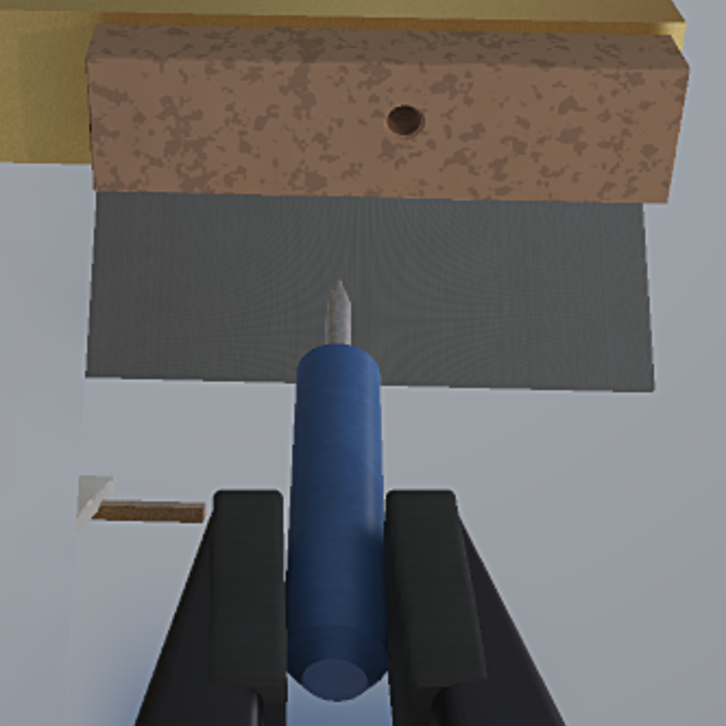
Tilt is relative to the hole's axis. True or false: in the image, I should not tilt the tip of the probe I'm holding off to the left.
False
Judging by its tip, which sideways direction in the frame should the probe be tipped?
Left
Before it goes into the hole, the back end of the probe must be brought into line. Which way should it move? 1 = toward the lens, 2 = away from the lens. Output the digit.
1
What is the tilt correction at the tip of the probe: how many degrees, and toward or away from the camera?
2° away from the camera
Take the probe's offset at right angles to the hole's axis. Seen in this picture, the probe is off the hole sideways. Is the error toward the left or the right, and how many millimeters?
Toward the left, 11.6 mm
